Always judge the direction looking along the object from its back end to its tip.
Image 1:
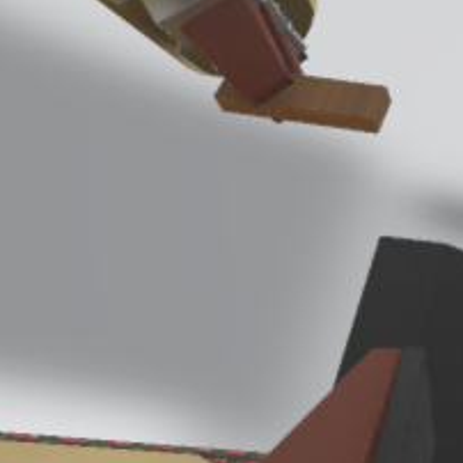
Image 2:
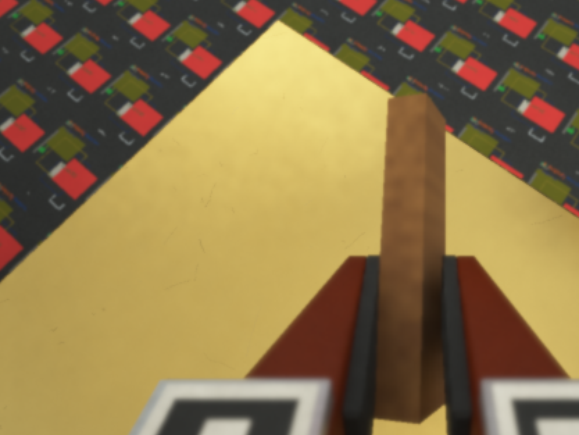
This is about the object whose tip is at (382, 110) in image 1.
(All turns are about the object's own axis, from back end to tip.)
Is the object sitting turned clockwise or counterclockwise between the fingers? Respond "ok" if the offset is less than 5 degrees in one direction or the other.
counterclockwise
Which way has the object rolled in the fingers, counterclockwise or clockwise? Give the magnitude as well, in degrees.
counterclockwise, 19 degrees
